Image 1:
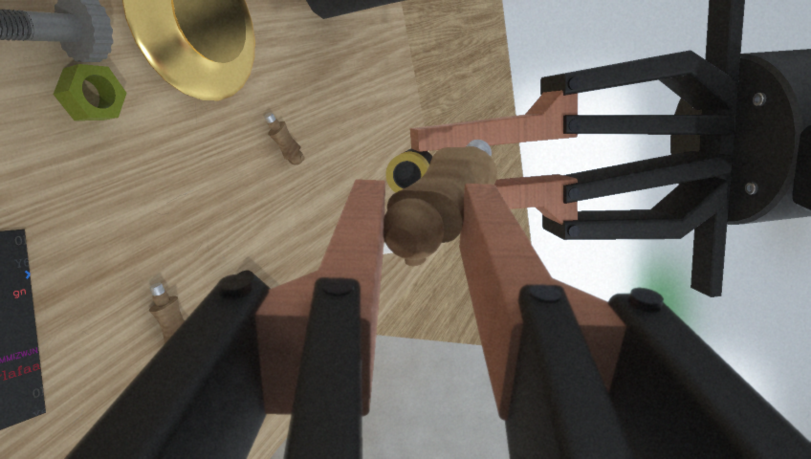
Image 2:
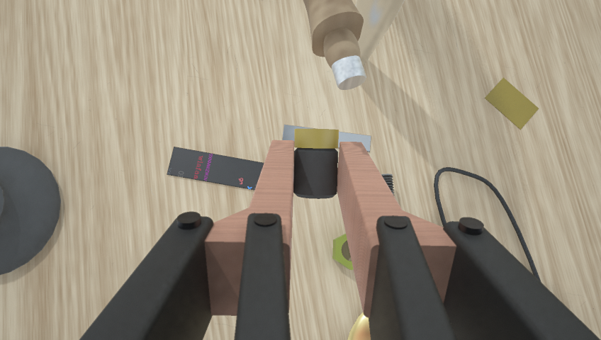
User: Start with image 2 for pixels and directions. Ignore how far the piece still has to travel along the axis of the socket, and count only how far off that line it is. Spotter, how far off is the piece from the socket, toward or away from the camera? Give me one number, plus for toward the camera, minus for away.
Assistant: +26 mm

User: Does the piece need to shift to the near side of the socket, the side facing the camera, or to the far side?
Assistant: far

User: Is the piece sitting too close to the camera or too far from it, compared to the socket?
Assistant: Too close

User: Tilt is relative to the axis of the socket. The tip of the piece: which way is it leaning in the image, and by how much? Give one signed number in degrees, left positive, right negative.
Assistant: -18°

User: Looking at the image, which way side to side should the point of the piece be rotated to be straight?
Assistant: Left

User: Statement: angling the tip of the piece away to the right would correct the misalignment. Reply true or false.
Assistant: false

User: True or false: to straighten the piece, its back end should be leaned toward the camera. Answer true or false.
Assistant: true

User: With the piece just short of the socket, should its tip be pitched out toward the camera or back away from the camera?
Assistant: Back away from the camera

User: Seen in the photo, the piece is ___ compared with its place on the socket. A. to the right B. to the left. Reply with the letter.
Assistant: A

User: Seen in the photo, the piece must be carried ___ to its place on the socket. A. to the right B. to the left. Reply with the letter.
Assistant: B

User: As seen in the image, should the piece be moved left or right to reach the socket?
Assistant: Left
